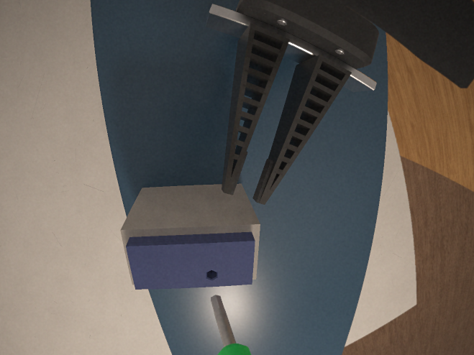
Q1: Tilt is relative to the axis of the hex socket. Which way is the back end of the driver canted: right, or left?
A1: It's canted right.

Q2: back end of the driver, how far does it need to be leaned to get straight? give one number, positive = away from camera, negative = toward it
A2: -8°
